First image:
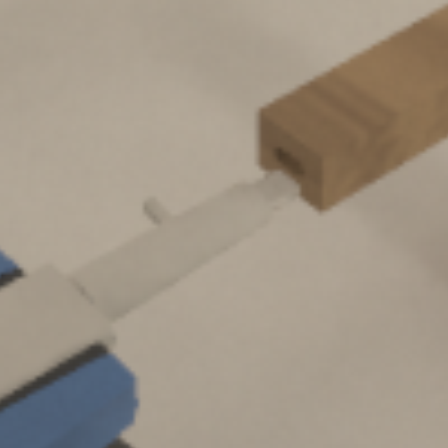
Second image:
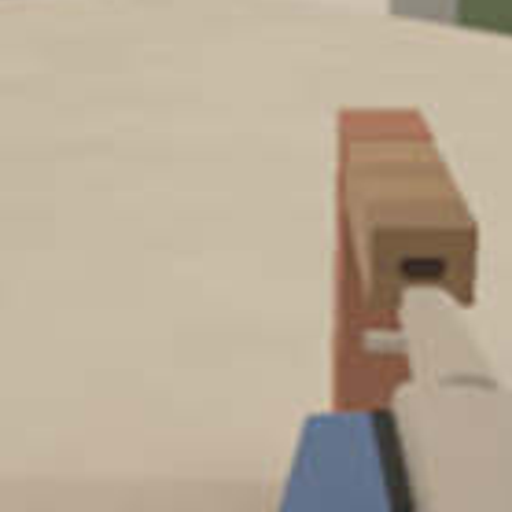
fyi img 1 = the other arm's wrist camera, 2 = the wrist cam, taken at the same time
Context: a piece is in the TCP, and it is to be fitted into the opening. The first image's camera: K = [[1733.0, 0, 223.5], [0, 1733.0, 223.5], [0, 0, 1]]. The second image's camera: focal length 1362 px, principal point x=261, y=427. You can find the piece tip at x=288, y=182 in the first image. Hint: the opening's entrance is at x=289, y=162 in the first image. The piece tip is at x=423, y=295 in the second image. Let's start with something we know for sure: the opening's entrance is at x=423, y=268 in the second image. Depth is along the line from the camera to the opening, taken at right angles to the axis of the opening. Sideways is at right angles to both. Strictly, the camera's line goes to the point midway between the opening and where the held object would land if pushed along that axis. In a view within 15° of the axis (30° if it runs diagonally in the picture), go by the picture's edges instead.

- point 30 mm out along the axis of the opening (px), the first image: x=81, y=282
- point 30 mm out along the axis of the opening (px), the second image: x=463, y=377
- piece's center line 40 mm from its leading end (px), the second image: x=482, y=457
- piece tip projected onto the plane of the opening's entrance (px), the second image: x=422, y=295
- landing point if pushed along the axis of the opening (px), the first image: x=289, y=181
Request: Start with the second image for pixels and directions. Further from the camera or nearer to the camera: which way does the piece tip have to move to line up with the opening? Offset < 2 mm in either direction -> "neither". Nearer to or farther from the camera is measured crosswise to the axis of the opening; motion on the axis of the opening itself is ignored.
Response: nearer
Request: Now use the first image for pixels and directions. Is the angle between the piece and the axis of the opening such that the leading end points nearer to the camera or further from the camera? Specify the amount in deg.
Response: further, 1 degree
